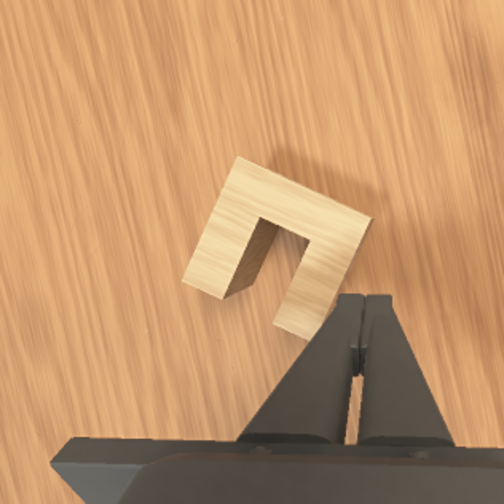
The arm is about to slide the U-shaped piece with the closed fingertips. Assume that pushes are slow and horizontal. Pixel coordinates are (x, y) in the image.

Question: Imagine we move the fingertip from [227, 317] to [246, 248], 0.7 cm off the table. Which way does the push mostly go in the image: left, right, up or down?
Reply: up

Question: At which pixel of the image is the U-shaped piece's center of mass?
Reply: [290, 240]

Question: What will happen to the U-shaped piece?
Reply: It slides, and turns clockwise by about 25° (seen from above).
